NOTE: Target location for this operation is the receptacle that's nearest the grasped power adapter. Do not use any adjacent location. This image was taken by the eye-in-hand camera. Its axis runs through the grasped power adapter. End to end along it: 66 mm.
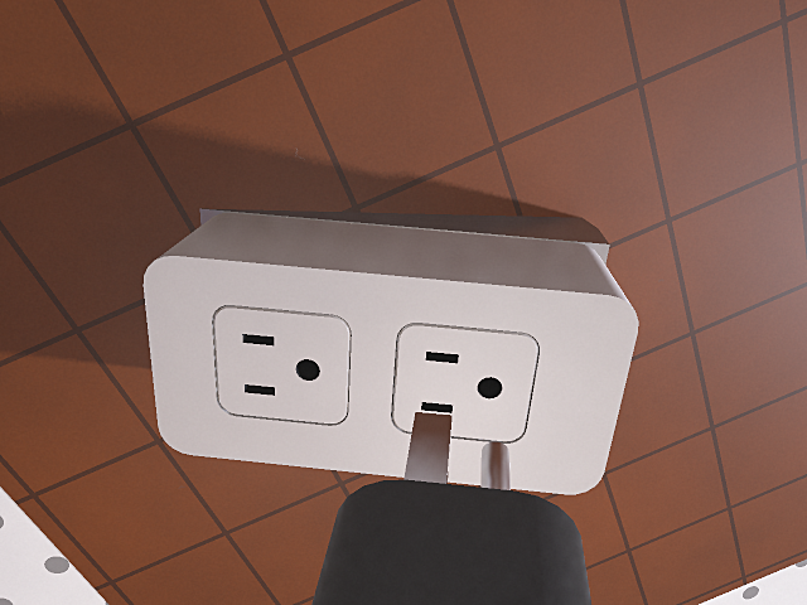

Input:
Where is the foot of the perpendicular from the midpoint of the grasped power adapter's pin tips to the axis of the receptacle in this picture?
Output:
(464, 467)
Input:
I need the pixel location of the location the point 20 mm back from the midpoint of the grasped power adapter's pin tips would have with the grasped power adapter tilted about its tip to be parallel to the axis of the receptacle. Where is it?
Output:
(462, 529)
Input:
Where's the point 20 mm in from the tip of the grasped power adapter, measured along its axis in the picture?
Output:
(455, 538)
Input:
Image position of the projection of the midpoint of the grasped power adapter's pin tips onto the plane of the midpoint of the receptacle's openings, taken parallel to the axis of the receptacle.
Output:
(460, 367)
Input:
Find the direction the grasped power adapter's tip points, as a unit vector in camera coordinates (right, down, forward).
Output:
[0.12, -0.47, 0.87]
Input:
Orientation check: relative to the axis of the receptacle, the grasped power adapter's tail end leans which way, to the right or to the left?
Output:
Left
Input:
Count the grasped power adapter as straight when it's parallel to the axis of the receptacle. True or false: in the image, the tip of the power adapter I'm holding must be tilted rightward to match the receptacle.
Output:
False
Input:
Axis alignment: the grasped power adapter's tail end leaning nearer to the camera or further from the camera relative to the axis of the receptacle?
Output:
Further
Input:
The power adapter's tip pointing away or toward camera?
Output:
toward
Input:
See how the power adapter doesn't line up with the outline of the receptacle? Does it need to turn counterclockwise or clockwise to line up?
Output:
clockwise
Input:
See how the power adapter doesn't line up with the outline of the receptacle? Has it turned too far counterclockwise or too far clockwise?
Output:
counterclockwise
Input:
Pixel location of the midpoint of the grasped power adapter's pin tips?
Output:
(461, 447)
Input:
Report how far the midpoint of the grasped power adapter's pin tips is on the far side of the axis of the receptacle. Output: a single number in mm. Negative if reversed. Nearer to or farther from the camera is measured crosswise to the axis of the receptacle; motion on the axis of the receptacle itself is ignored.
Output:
-4.3
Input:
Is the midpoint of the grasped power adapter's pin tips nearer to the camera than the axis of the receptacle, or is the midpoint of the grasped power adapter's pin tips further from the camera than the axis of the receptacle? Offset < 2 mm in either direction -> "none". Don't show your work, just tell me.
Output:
Nearer
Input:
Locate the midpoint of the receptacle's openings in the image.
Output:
(462, 385)
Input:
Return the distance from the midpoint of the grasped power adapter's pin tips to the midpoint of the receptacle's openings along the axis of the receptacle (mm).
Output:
28.5
